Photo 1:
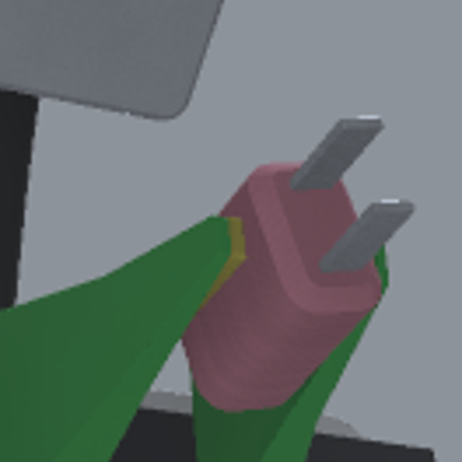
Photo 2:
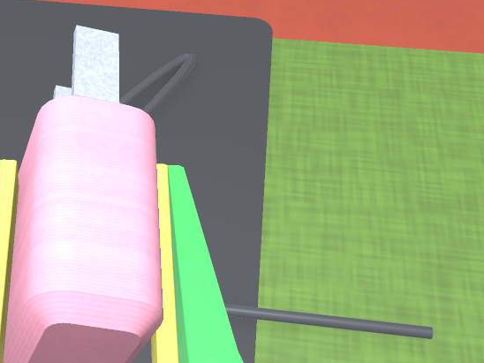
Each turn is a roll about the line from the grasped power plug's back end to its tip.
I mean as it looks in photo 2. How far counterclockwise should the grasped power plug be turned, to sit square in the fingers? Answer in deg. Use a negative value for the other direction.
13.9
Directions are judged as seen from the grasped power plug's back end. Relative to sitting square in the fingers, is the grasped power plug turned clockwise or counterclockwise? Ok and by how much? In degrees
Clockwise, 13.9°
